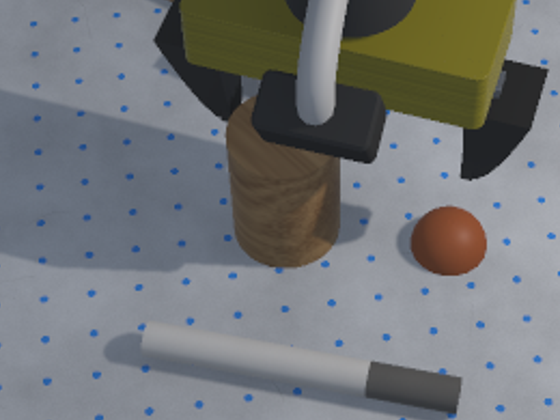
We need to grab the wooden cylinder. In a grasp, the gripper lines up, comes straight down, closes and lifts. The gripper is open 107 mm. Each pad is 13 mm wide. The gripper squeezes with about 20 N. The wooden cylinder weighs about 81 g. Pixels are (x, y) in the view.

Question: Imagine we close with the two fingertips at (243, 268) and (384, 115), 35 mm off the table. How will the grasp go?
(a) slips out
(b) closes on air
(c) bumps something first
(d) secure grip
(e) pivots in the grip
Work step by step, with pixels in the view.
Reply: Way in: clear.
The fingers overlap it by 34 mm from their tips.
Width at the pads: 48 mm
Once gripped, the pads press on it about 5° from head-on.
Weight: about 81 g
Center of mass: (285, 180), 15 mm horizontally from the middle of where it's gripped
The pads can hold that.
Answer: d
